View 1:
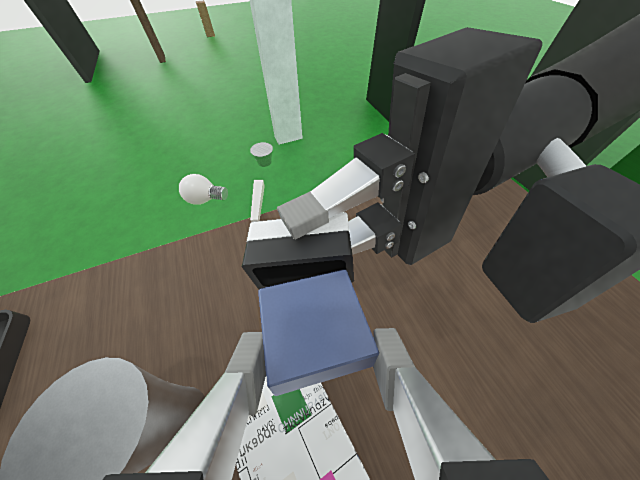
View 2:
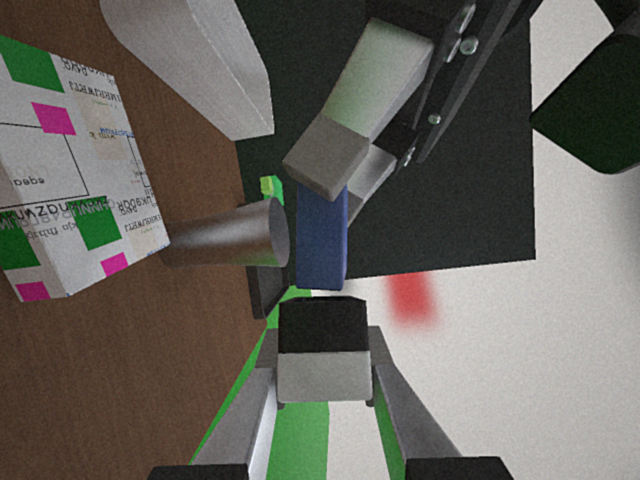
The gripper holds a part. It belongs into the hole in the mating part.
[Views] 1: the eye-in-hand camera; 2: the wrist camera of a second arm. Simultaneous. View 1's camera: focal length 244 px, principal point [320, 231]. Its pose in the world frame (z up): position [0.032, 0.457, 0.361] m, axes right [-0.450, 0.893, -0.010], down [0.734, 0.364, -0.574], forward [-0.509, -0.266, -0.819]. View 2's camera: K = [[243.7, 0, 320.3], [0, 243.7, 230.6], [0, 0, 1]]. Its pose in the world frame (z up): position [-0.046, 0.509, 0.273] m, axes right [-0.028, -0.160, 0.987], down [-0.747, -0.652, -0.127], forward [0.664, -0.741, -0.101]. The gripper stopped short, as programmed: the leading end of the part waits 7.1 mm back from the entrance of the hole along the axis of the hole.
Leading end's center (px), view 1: [304, 287]
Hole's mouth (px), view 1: [301, 274]
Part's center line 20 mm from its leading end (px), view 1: [315, 333]
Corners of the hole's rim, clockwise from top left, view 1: [250, 268], [345, 259], [347, 280], [263, 287]
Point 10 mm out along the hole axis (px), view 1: [300, 295]
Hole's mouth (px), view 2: [322, 298]
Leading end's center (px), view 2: [325, 278]
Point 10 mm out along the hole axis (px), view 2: [321, 270]
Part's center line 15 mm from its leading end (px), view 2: [326, 236]
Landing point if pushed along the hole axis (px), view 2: [326, 298]
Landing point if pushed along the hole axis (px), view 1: [304, 272]

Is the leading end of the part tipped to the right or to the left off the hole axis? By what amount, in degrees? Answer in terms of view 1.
Left, 13 degrees

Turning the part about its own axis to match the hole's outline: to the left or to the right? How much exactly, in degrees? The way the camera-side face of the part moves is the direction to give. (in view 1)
Left, 8 degrees

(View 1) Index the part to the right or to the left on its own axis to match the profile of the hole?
Left

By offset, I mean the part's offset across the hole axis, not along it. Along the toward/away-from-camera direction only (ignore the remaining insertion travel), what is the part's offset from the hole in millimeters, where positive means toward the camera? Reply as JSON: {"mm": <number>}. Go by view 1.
{"mm": 2}

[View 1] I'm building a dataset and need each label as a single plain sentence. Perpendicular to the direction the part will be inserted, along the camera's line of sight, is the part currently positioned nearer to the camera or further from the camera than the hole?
It is positioned nearer to the camera.

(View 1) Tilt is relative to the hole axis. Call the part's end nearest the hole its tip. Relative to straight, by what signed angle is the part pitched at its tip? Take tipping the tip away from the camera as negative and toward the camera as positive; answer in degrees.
-6°

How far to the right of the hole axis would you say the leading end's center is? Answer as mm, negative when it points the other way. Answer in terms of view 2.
1

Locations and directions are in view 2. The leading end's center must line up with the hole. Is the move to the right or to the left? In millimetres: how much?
Left, 1 mm
